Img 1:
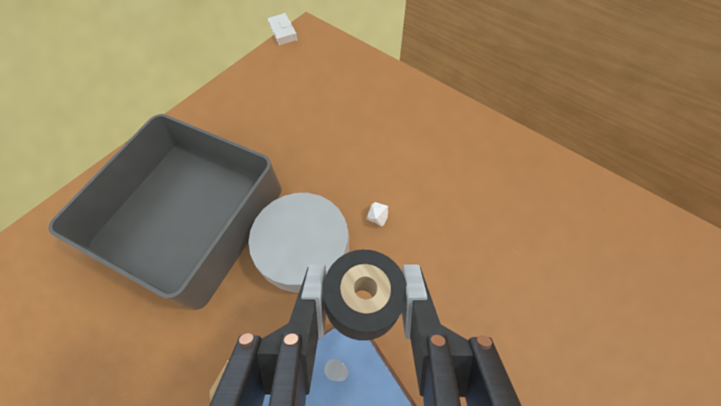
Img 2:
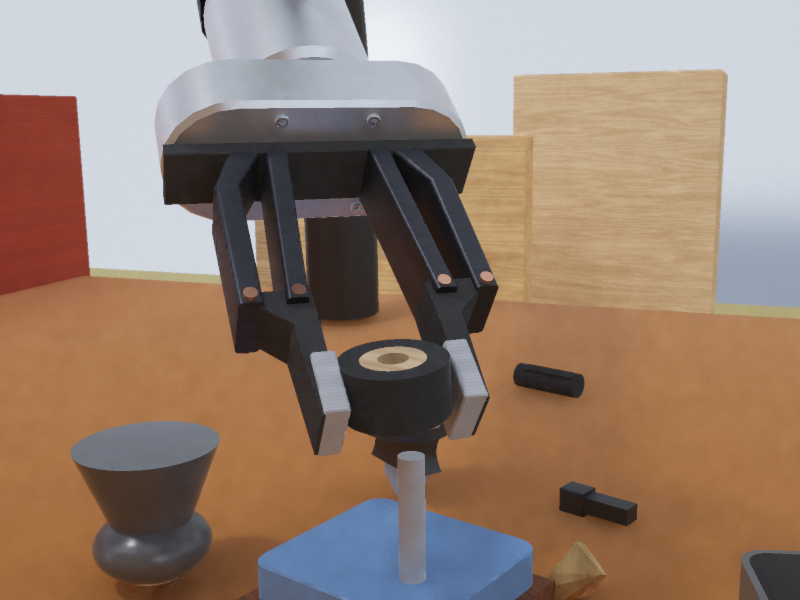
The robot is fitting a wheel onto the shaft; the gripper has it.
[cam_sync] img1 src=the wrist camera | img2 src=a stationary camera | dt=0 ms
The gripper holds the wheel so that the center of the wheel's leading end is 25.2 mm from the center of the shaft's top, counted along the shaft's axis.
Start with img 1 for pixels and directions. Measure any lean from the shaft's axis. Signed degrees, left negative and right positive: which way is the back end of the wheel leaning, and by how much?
+4.6°
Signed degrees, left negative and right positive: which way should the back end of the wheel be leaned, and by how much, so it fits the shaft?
-4.6°
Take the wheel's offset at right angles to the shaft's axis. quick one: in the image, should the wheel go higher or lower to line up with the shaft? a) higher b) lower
b
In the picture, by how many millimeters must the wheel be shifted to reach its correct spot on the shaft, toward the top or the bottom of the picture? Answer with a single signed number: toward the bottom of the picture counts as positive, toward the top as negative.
+27.0 mm
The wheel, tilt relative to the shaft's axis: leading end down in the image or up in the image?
down
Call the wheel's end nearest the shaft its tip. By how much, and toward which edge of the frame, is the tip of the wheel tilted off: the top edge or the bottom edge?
5.0° toward the bottom edge
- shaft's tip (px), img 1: [334, 369]
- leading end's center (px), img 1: [362, 301]
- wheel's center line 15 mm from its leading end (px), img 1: [365, 290]
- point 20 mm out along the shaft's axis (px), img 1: [330, 367]
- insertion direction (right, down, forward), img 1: [0.03, 0.46, 0.89]
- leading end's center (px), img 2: [396, 412]
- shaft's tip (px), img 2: [411, 455]
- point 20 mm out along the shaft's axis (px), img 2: [410, 399]
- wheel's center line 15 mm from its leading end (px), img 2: [393, 367]
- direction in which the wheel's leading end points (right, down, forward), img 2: [0.06, 0.95, 0.30]
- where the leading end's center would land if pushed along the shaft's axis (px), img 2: [397, 490]
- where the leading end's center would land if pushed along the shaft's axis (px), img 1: [362, 311]
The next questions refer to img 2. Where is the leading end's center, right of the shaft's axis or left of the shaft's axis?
left
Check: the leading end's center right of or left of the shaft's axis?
left
